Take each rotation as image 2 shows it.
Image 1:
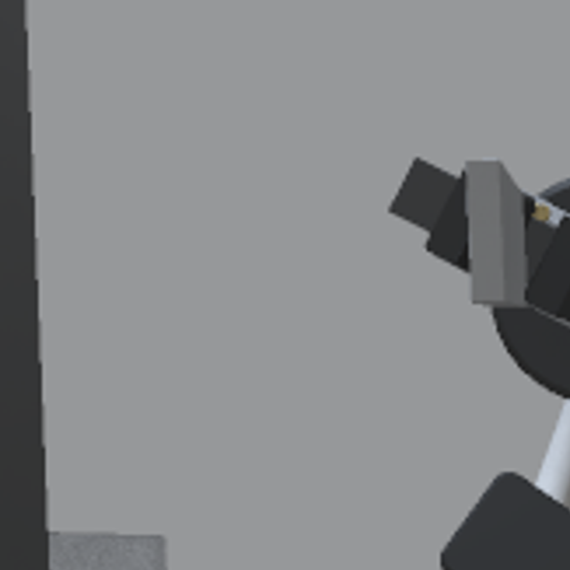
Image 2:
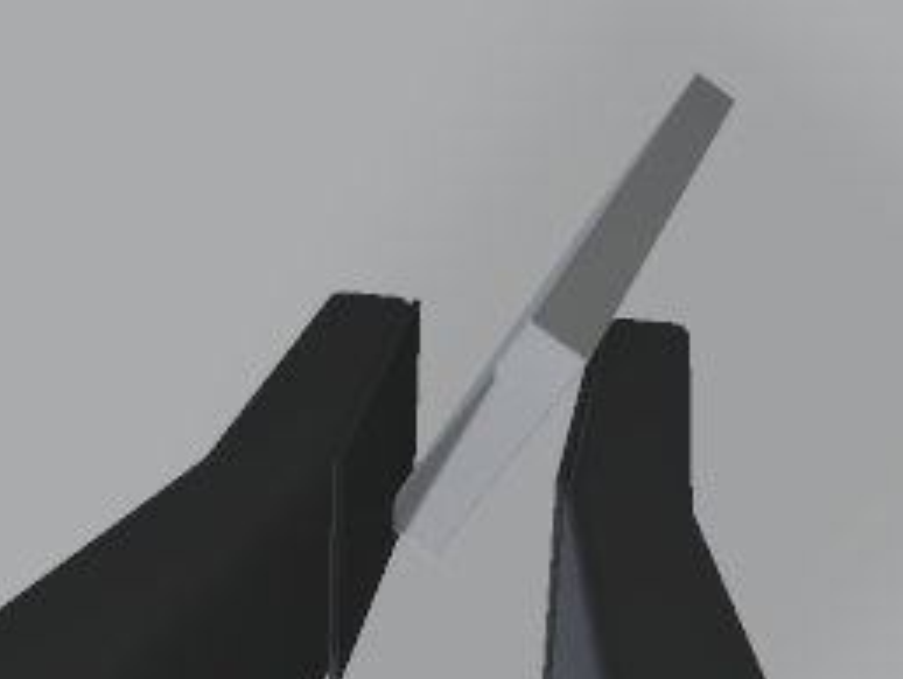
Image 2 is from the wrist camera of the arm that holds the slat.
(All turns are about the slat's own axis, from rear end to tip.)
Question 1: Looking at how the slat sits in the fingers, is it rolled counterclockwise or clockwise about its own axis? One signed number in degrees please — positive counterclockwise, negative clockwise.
-30
